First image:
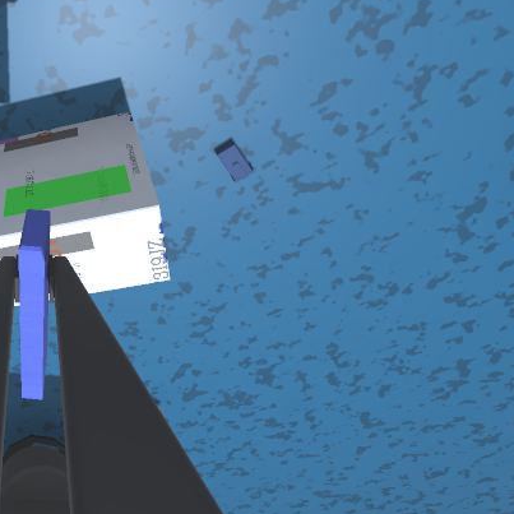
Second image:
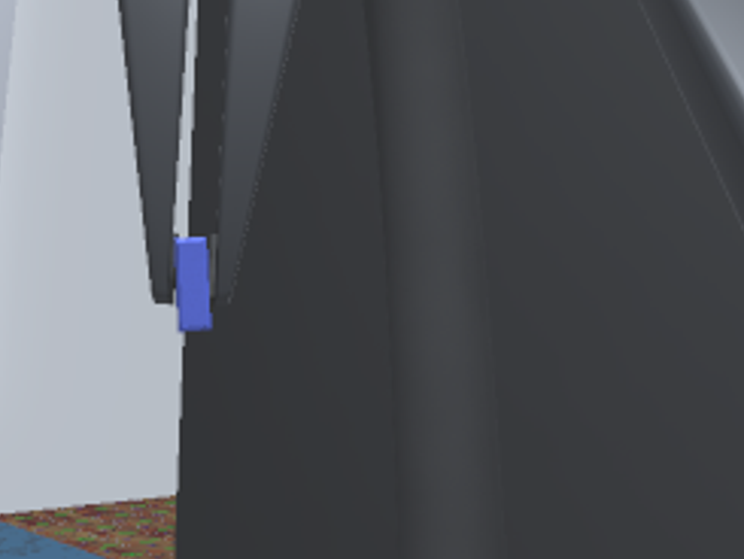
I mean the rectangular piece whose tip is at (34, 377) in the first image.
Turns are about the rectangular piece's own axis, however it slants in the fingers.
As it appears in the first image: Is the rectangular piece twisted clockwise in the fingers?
yes
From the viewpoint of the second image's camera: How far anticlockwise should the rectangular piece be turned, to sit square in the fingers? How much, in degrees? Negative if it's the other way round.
-6
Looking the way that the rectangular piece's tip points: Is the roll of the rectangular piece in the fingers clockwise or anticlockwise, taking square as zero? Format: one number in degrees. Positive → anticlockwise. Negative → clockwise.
-6
